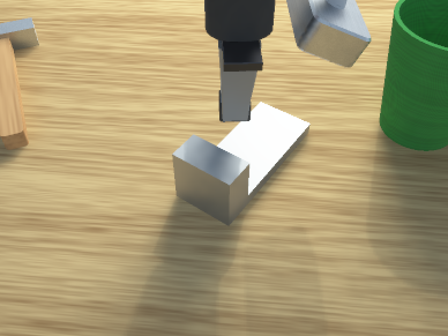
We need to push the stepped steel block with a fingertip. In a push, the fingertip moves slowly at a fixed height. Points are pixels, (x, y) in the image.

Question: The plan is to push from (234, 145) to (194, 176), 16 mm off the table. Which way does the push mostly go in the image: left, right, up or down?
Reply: left

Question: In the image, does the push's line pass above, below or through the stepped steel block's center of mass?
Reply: Above it

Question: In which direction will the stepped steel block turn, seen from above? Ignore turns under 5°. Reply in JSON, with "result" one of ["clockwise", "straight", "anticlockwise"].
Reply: {"result": "anticlockwise"}
